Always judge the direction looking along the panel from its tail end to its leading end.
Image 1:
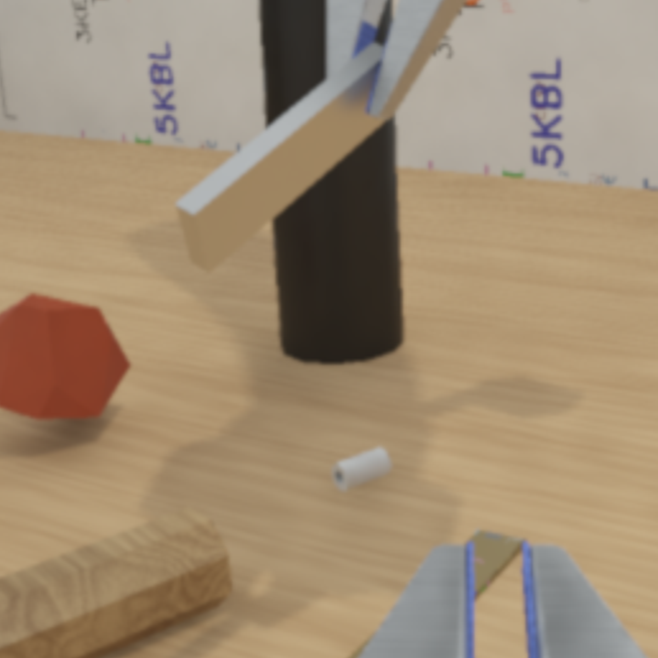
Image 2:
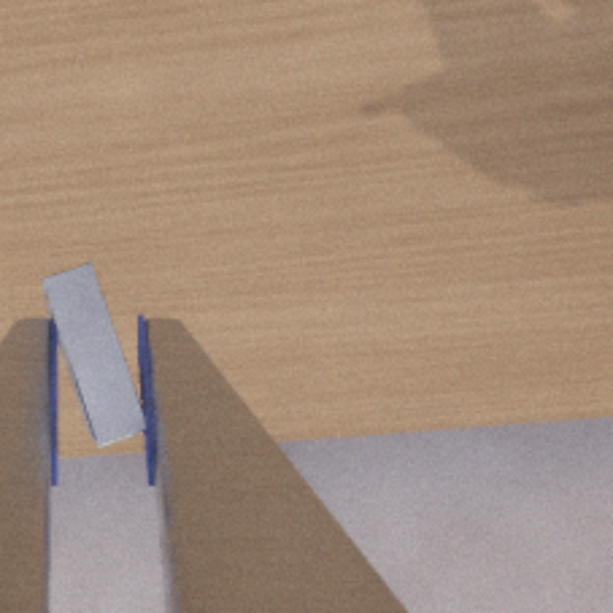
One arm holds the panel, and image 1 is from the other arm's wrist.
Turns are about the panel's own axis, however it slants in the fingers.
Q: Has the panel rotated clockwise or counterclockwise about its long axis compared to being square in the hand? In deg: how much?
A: Counterclockwise, 19 deg
